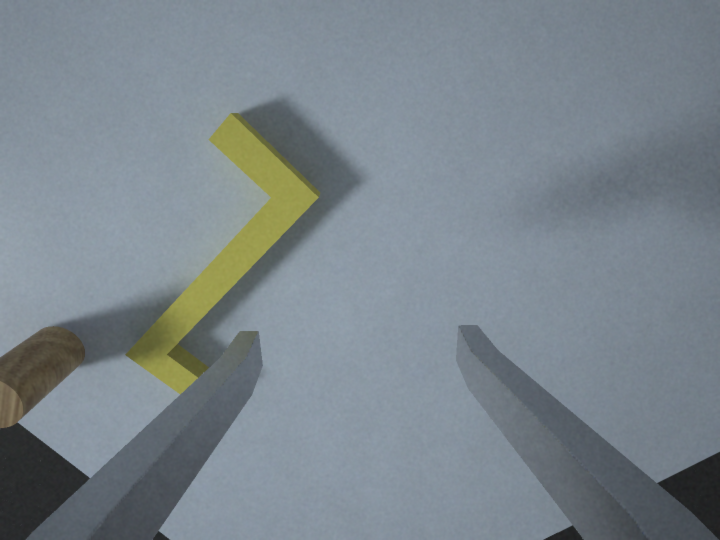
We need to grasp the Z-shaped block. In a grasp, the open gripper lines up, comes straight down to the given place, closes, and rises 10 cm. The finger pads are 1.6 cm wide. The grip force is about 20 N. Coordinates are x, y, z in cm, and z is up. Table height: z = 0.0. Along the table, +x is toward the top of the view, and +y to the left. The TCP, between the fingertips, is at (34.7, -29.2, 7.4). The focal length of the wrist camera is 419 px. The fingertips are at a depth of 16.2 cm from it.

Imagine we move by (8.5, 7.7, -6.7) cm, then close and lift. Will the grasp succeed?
No
